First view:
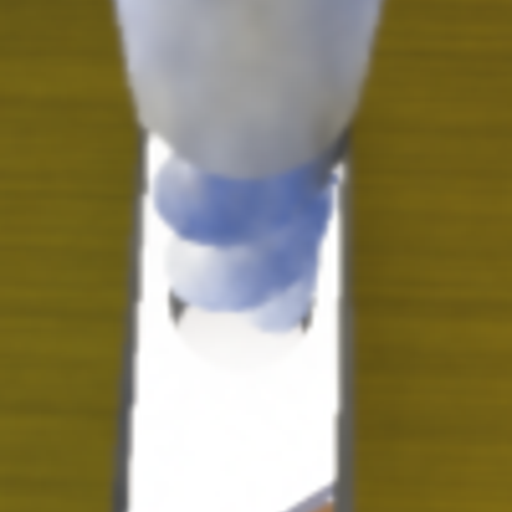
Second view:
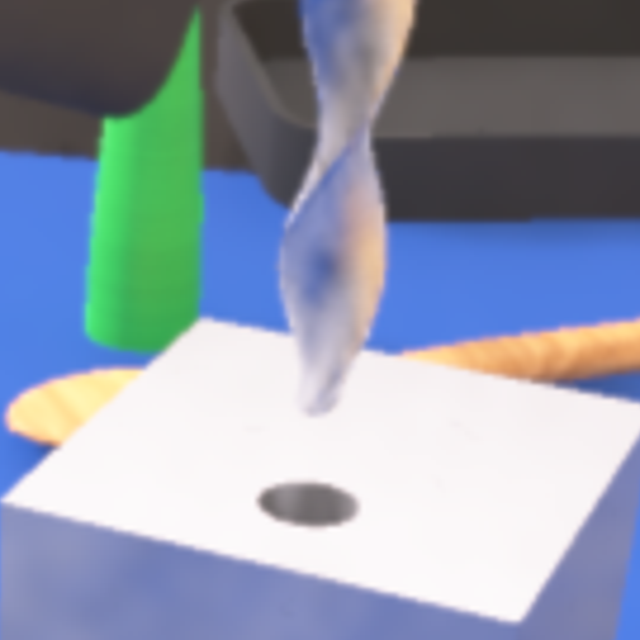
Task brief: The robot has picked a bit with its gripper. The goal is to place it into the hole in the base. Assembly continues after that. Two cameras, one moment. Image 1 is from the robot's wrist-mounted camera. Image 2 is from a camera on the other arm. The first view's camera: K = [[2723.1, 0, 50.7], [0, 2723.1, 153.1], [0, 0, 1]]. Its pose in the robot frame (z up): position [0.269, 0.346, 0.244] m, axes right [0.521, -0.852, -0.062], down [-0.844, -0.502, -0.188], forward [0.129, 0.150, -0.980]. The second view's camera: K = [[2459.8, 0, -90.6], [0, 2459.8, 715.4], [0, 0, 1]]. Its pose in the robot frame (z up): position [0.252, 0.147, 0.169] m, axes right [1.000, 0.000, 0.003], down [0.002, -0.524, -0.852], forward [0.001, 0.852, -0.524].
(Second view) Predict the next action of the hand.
It's lined up and straight, so push it straight in.
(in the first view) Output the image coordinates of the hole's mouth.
(241, 299)
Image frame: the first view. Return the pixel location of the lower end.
(241, 274)
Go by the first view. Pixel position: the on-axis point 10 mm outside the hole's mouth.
(242, 277)
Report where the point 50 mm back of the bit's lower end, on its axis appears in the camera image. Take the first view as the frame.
(245, 112)
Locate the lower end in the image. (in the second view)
(319, 396)
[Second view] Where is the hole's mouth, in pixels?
(308, 504)
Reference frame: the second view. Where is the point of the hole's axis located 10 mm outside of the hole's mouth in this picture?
(318, 407)
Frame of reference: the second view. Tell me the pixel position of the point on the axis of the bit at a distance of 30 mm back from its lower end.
(349, 77)
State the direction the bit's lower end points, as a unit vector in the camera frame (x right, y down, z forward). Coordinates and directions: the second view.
[0.00, 0.85, 0.52]
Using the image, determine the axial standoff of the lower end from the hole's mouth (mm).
11.1 mm
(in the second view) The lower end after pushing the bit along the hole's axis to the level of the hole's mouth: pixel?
(308, 503)
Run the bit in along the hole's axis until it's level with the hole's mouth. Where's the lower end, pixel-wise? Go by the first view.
(240, 298)
